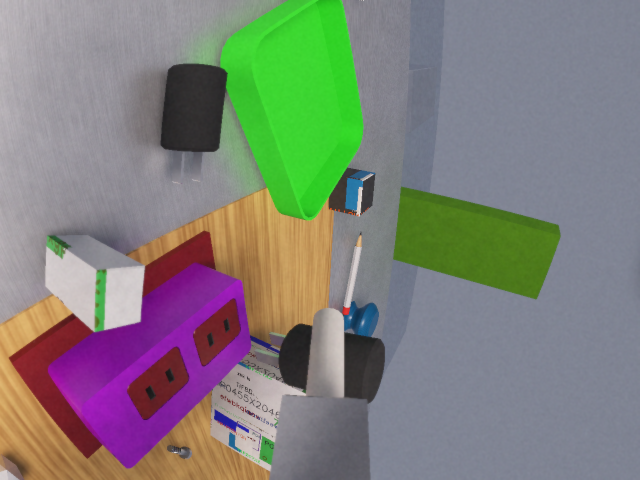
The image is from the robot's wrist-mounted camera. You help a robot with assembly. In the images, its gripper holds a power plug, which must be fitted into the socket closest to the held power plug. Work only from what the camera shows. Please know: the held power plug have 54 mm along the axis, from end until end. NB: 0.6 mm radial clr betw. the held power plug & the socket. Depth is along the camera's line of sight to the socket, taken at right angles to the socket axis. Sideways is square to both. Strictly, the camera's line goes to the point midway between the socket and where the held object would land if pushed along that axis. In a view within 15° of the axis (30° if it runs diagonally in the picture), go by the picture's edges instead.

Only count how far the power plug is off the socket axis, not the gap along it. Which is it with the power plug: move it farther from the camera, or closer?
Move it farther from the camera, 4.5 mm.
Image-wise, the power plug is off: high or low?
High
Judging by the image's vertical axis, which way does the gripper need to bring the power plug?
Down
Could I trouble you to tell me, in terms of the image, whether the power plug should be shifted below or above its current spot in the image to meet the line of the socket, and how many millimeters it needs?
Below, 3.6 mm
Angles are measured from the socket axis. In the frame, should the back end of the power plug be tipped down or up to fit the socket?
down
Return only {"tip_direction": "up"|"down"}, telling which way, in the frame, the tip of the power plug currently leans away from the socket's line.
{"tip_direction": "down"}
